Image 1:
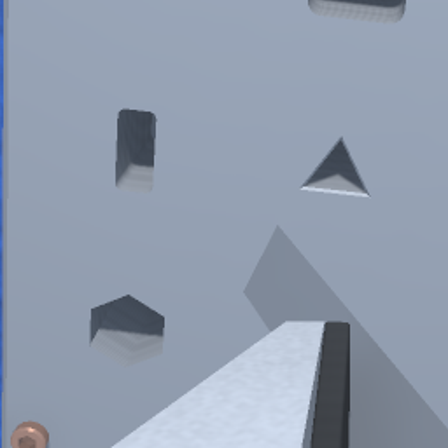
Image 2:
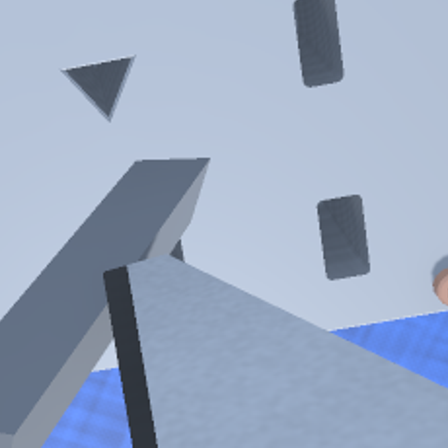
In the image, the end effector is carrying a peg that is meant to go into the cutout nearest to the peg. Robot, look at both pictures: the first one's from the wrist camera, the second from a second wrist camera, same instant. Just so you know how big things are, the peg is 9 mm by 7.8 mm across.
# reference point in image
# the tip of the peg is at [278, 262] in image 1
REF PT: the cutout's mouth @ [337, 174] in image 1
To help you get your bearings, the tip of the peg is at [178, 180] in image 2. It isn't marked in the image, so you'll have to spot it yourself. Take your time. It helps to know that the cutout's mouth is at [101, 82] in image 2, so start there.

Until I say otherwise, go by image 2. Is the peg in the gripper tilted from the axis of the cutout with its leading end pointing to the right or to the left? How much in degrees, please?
31° right
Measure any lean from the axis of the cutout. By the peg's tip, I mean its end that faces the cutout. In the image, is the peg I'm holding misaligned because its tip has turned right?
Yes
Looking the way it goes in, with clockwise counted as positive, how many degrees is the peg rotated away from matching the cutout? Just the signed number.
-7
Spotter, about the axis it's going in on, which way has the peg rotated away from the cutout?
Counterclockwise
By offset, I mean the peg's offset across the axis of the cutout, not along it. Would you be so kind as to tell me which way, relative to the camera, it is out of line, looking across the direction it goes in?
Away from the camera
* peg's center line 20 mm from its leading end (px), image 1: [359, 367]
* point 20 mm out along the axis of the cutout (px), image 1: [328, 239]
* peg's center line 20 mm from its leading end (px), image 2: [101, 285]
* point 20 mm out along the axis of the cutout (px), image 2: [118, 143]
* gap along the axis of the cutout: 28.9 mm
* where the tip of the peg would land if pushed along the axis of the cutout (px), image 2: [141, 83]
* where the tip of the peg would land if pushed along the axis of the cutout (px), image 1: [302, 162]
